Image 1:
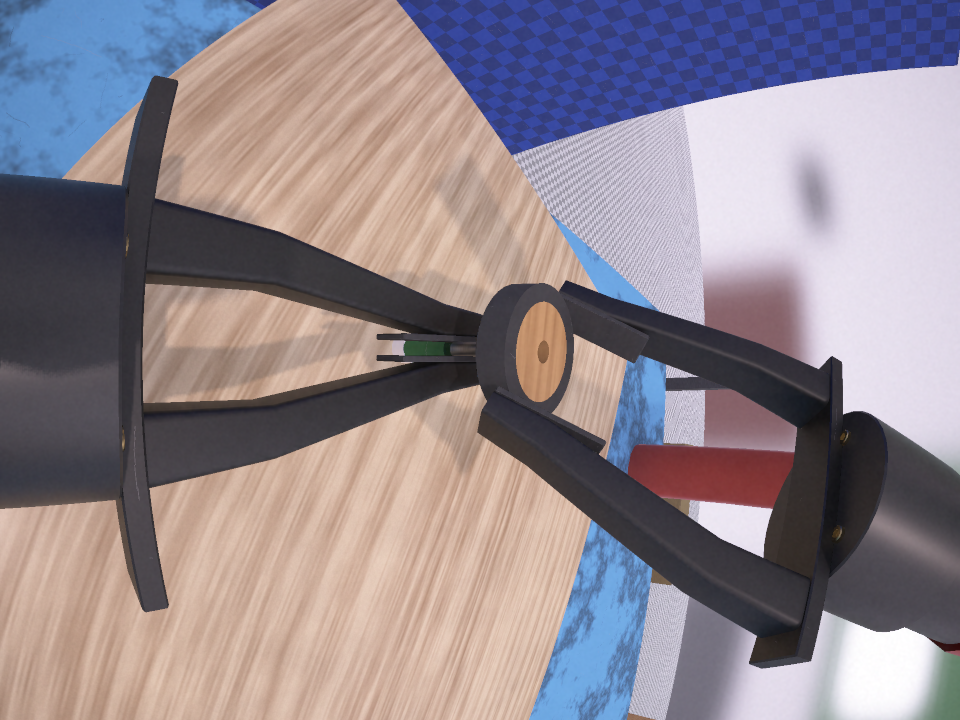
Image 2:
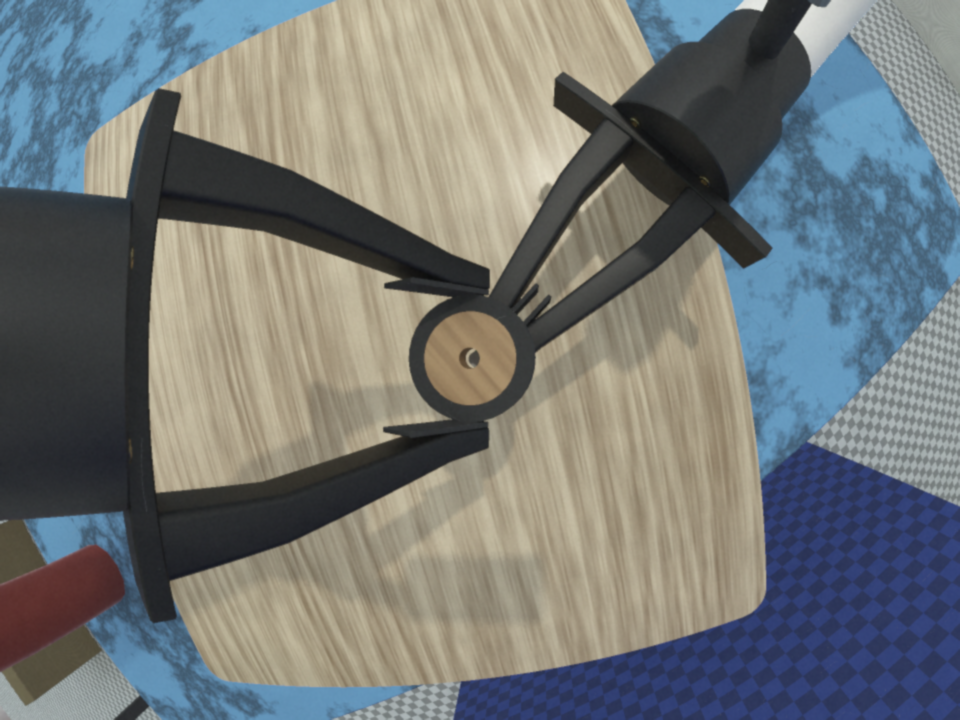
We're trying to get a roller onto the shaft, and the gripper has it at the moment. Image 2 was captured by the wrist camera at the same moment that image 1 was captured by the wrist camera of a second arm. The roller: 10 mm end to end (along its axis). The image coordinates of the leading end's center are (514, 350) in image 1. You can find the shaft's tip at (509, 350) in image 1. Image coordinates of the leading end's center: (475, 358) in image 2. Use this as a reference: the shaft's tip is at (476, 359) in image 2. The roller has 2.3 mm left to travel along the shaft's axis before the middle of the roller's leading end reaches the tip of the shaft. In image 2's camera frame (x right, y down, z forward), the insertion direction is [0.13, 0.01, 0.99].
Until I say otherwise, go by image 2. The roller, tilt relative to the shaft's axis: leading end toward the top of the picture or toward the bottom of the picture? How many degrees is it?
0.1° up
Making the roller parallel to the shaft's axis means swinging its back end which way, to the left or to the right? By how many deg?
3.0° right
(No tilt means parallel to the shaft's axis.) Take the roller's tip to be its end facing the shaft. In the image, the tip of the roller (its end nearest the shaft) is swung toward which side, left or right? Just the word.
right
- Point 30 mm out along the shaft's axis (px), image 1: (599, 351)
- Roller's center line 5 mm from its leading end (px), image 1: (528, 351)
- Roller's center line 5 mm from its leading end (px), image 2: (472, 358)
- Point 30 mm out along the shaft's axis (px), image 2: (460, 358)
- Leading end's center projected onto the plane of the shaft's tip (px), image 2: (476, 358)
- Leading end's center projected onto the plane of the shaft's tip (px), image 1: (508, 350)
